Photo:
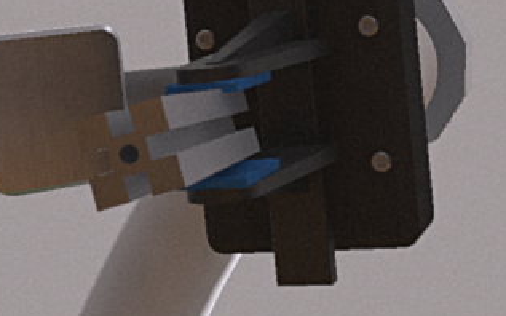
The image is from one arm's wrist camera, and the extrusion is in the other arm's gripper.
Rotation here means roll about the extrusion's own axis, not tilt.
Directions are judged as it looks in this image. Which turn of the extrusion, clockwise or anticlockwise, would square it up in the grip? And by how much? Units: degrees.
Clockwise, 11.0°
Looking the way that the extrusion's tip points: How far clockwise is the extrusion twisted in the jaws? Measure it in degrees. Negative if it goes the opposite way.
11.0
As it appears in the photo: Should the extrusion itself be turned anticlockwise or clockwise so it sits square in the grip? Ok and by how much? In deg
Clockwise, 11.0°
